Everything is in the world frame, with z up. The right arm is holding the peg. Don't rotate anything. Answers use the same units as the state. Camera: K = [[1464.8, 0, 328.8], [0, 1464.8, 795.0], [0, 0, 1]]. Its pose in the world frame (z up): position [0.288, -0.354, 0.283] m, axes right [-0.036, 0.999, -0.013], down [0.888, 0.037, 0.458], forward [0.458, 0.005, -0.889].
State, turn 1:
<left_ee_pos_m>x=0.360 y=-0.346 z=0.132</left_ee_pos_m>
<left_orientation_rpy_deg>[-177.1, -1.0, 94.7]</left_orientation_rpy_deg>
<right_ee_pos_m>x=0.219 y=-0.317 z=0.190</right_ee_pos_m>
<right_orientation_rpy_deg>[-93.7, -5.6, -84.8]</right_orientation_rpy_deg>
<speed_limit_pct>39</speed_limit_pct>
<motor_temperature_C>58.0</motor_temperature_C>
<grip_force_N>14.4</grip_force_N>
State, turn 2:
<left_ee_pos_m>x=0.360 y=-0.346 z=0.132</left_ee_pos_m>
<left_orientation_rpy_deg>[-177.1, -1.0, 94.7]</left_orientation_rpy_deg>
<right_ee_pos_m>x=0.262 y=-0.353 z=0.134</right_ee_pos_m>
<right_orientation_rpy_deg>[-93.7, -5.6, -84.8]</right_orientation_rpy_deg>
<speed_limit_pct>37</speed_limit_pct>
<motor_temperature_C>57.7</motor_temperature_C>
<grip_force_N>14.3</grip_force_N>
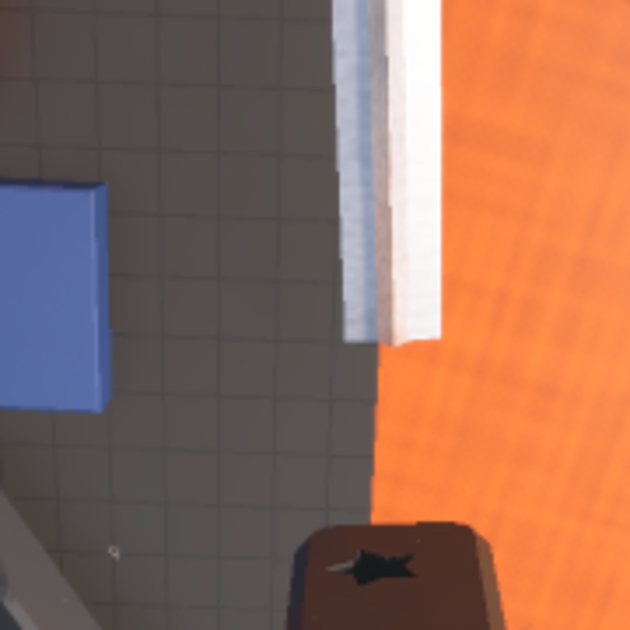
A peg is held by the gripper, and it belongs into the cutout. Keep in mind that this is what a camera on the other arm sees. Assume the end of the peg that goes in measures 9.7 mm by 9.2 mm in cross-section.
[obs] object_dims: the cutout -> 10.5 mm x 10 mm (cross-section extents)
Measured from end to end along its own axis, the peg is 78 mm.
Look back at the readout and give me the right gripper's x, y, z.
x=0.262 y=-0.353 z=0.134
